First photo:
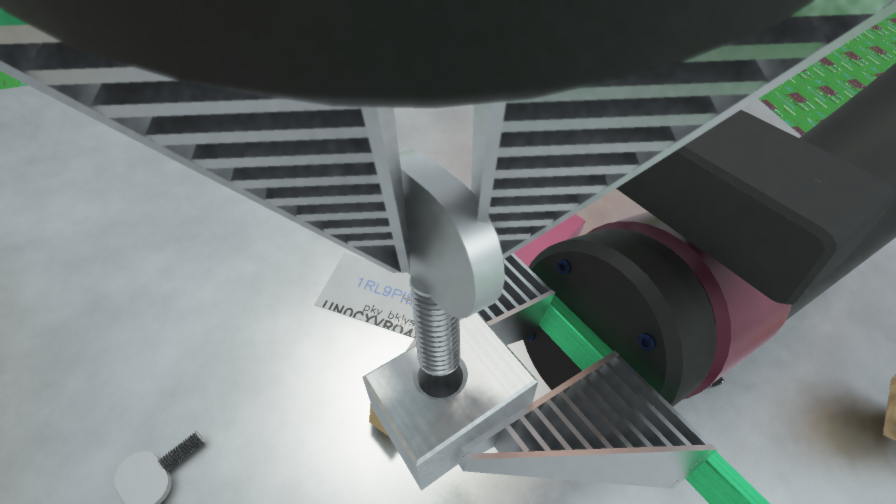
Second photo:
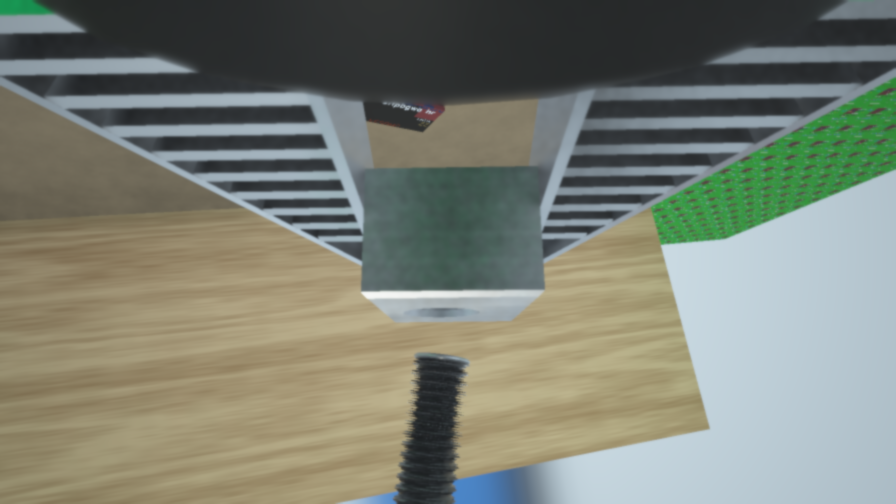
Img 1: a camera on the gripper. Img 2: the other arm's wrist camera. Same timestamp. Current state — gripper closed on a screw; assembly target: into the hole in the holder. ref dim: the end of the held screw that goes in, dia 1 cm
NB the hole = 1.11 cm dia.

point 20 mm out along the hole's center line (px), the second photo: [442, 434]
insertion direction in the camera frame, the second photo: [-0.01, -0.97, 0.24]
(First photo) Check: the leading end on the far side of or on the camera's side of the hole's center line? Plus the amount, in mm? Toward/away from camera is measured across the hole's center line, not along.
0 mm
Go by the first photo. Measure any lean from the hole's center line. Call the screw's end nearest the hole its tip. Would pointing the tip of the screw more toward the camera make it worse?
Yes
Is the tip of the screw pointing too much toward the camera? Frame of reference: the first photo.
Yes
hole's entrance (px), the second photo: [441, 312]
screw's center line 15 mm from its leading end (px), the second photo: [430, 451]
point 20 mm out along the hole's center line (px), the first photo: [437, 329]
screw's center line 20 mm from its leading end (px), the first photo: [435, 297]
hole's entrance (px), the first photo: [440, 374]
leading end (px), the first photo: [439, 359]
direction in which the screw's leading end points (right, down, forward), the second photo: [0.12, -0.94, 0.31]
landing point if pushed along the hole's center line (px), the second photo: [441, 313]
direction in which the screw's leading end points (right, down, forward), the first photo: [0.03, 0.77, 0.64]
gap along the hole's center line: 7 mm
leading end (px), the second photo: [442, 356]
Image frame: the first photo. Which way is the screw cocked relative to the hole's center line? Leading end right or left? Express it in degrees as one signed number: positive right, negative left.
+0.2
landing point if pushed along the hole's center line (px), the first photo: [440, 374]
